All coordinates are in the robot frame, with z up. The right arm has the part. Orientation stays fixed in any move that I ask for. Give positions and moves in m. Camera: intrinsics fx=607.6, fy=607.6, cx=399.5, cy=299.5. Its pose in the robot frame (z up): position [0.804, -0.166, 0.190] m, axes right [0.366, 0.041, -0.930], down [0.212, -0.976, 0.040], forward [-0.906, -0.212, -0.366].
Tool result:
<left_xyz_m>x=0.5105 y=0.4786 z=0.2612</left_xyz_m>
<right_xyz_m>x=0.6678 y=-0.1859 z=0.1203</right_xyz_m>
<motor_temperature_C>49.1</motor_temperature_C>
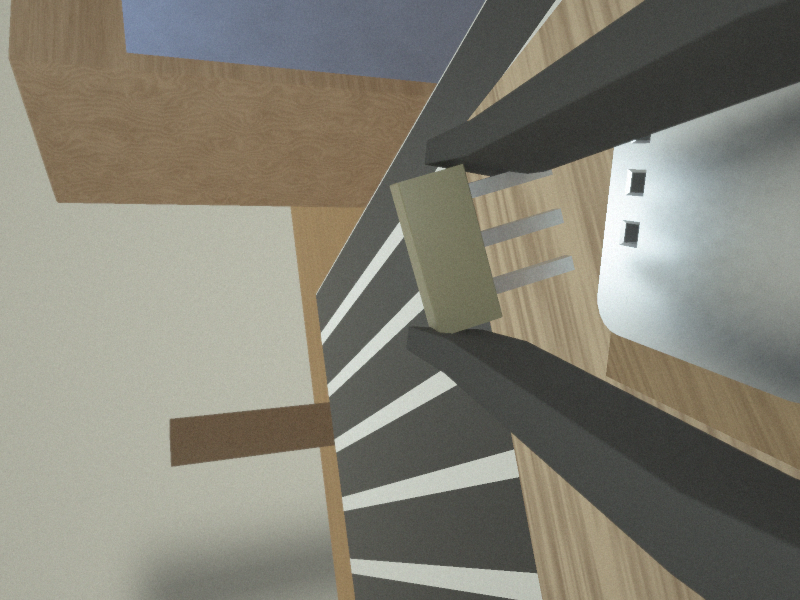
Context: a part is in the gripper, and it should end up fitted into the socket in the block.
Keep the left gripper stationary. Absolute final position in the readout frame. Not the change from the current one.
x=0.5105 y=0.4786 z=0.2612
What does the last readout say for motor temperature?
49.1 C
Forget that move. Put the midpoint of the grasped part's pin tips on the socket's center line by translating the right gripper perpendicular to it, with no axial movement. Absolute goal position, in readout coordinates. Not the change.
x=0.6788 y=-0.1771 z=0.1203
